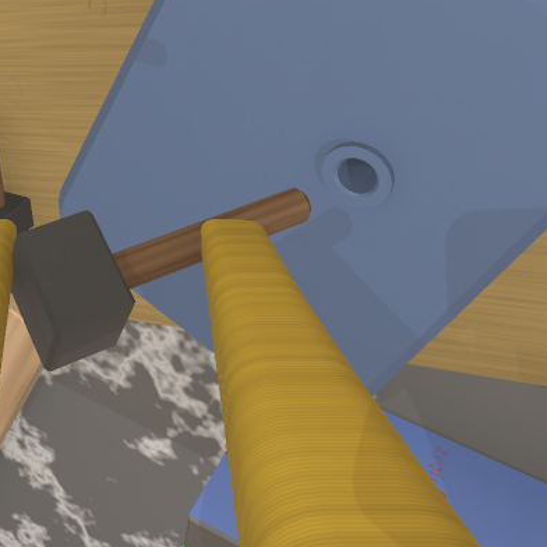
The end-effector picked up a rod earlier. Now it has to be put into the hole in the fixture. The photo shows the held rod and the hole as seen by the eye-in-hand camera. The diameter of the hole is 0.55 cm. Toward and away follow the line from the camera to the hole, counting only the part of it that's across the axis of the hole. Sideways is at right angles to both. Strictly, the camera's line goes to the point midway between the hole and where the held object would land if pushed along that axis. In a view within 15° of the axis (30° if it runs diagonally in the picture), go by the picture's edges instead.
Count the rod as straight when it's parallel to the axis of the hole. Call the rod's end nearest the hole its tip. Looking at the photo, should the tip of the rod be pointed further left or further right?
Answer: It should be pointed further left.
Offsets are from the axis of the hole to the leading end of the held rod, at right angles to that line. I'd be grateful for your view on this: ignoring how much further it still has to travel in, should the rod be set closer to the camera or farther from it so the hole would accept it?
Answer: farther
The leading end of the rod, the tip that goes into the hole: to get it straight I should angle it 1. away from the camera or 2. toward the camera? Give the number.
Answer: 1
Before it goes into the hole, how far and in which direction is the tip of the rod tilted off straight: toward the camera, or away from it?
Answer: 16° toward the camera
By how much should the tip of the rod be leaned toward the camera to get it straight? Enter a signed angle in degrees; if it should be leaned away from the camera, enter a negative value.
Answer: -16°
